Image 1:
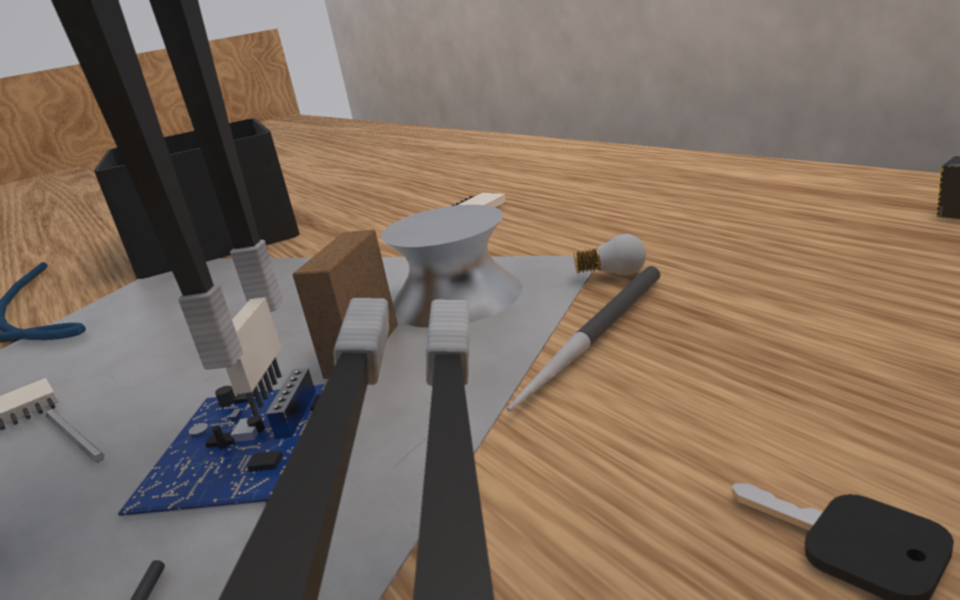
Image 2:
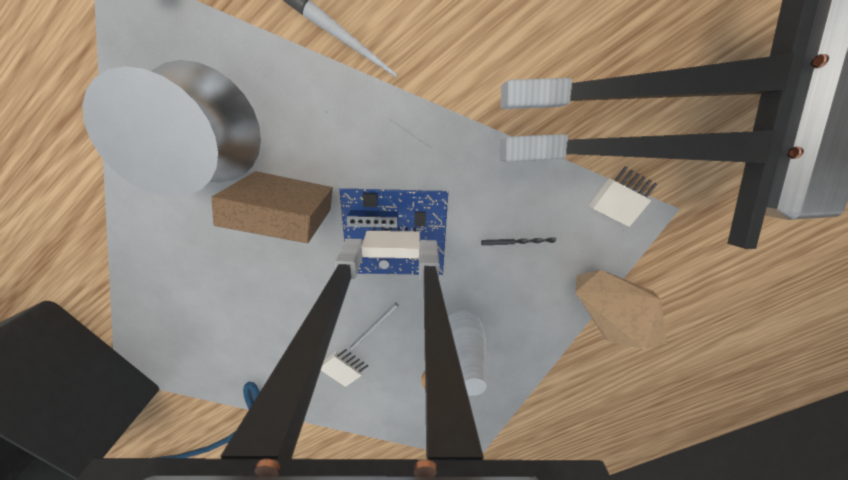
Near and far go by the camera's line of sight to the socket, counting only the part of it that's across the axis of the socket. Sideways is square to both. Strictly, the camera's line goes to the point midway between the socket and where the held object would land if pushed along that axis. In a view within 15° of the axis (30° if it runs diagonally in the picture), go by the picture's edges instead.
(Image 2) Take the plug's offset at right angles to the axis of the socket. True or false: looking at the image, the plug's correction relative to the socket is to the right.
False
